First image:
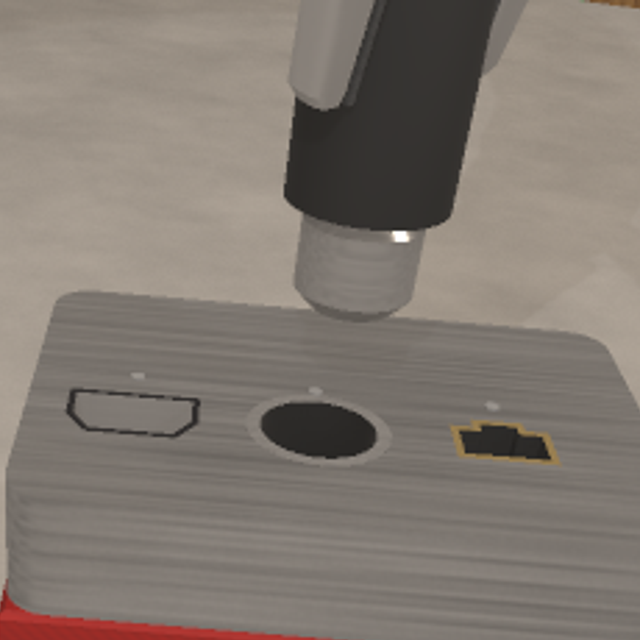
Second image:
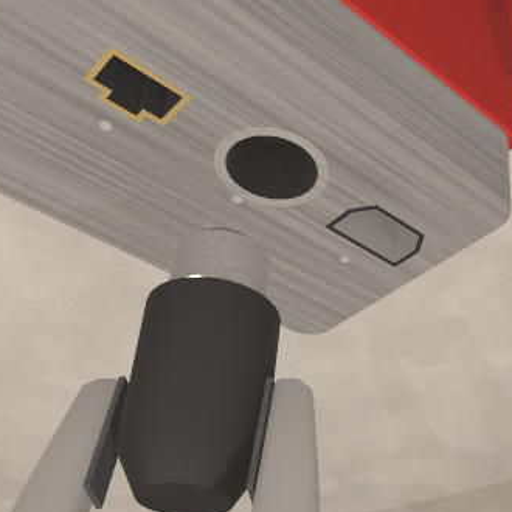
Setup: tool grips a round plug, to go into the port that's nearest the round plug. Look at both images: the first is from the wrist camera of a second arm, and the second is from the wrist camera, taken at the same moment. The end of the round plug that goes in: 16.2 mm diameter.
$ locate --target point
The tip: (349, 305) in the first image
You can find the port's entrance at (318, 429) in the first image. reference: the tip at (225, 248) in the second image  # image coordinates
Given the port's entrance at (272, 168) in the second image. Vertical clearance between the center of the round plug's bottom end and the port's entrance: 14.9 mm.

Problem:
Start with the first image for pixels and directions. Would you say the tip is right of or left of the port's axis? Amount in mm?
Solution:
1.4 mm right
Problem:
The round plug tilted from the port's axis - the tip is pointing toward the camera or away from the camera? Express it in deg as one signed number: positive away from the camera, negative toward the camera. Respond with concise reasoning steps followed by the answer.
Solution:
If it were straight, the round plug would be seen about 68° from end-on
It's seen about 68° from end-on
Its rear end leans 68 - 68 = 0°
So: 0
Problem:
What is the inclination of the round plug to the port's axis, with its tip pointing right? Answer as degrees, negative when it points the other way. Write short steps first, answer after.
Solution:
Tip at (349, 305)
30 mm back along its center line: (389, 66)
If it were straight, that would be at (389, 66)
The difference has a component of 0.0 px left
At about 8.33 px/mm, that's 0.0 / 8.33 = 0.0 mm
Its rear end leans asin(0.0 / 30) = 0° that way
So: 0
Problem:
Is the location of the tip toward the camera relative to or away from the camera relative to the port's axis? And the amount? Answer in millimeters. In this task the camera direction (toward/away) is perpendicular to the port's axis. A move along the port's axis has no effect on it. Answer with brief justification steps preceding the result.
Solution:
The first image: tip at (349, 305), port at (318, 429)
The second image: tip at (225, 248), port at (272, 168)
Let g be the gap along the axis, d the offset away from the first image's camera, and s the offset to the right in the first image
s ≈ 1.4 mm
In the first image it looks 17.0 mm out along the axis: 0.89 g + 0.46 d = 17.0
In the second image it looks -6.1 mm across the axis (right is positive): -0.61 d - 0.79 s = -6.1
Solving: g = 14.9 mm, d = 8.2 mm
So: 8.2 mm away
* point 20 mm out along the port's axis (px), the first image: (341, 289)
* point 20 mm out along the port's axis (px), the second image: (259, 258)
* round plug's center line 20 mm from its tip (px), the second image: (209, 346)
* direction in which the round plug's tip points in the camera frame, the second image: [0.00, -0.87, 0.50]
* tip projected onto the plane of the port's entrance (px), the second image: (235, 183)
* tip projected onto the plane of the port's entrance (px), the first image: (333, 404)
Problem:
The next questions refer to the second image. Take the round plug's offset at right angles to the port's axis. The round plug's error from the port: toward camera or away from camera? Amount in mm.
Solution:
Away from camera, 5.7 mm.
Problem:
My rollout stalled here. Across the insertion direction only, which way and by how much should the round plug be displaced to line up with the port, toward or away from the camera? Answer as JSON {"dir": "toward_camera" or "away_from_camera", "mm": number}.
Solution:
{"dir": "toward_camera", "mm": 5.7}
